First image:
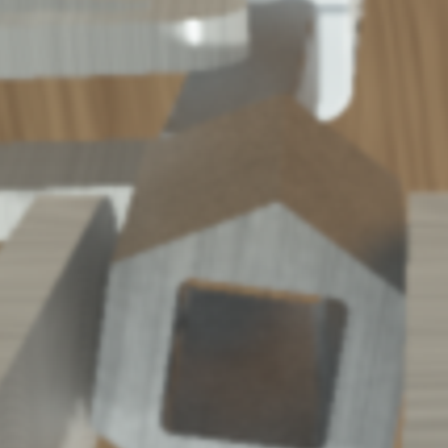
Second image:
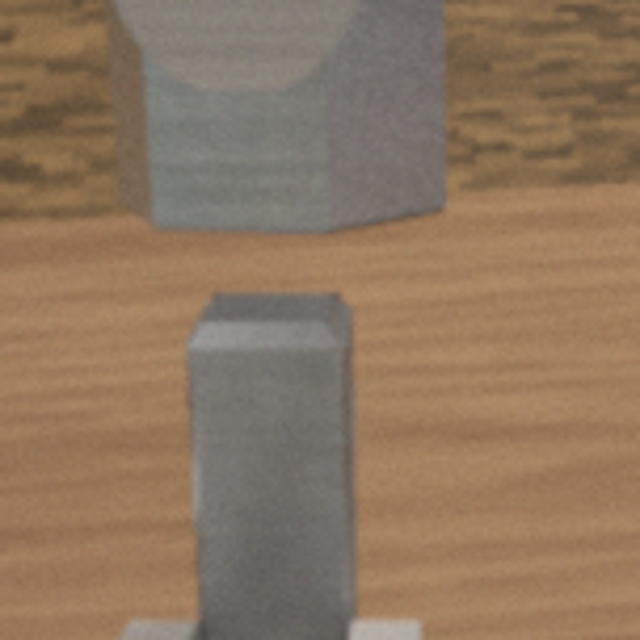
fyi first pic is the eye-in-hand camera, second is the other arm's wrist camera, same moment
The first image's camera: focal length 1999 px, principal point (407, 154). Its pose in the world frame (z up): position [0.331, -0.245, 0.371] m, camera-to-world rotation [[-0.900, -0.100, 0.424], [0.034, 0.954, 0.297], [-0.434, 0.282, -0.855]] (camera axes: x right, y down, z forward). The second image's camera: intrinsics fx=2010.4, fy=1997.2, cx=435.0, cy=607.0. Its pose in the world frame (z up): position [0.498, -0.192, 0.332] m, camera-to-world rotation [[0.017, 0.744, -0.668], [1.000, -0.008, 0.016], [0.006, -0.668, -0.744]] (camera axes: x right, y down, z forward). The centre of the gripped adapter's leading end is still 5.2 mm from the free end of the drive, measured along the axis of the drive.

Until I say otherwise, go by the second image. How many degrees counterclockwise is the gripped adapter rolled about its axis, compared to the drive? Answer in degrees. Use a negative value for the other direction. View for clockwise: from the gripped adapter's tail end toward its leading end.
-10

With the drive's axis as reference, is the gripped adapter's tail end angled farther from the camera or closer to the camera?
farther

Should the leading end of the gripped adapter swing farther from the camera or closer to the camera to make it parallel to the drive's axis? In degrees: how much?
farther, 3°

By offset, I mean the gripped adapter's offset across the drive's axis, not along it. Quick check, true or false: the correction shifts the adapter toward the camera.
True

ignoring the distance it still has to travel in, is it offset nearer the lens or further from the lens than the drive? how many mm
further from the lens, 3.2 mm
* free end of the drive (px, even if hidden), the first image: (224, 200)
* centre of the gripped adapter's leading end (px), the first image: (263, 229)
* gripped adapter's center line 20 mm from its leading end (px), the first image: (255, 336)
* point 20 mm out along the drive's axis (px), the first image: (193, 302)
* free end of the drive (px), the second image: (271, 306)
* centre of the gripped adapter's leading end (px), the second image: (279, 210)
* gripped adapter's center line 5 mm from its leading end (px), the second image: (276, 126)
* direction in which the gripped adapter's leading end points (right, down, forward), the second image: [0.01, 0.94, 0.34]
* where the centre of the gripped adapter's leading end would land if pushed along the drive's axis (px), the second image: (282, 293)
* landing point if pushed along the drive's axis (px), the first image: (269, 206)
